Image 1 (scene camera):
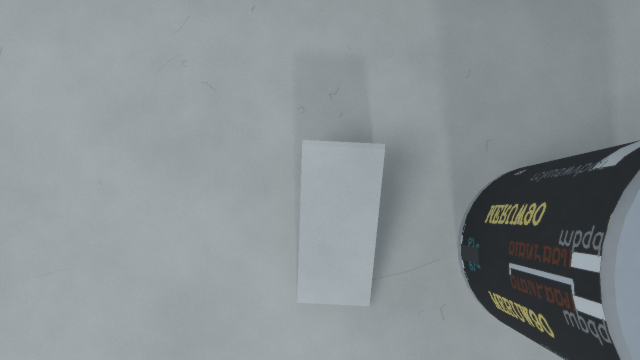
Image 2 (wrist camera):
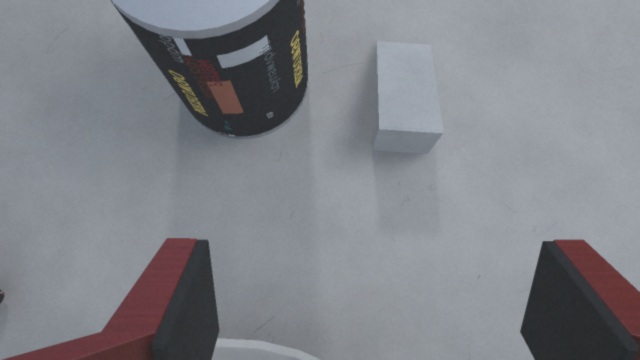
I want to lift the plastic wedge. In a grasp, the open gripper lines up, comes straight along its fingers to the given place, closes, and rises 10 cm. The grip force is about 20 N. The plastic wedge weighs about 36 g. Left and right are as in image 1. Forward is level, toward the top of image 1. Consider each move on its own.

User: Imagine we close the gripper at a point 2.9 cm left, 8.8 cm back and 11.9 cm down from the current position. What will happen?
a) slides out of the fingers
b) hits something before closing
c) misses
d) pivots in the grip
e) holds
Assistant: e

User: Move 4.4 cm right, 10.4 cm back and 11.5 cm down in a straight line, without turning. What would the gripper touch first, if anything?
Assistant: The can

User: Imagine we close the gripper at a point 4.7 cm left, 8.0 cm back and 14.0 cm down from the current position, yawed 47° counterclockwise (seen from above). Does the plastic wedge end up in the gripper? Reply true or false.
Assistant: false

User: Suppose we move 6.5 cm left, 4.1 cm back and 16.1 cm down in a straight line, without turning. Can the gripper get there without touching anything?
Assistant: No

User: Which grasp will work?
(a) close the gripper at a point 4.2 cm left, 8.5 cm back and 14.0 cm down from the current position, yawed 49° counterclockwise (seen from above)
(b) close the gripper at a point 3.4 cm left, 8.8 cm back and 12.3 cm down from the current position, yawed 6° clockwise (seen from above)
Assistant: (b)

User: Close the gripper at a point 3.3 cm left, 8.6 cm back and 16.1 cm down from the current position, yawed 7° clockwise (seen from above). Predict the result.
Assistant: A finger hits the table on the way in.

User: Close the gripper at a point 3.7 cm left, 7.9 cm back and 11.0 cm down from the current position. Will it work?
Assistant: No
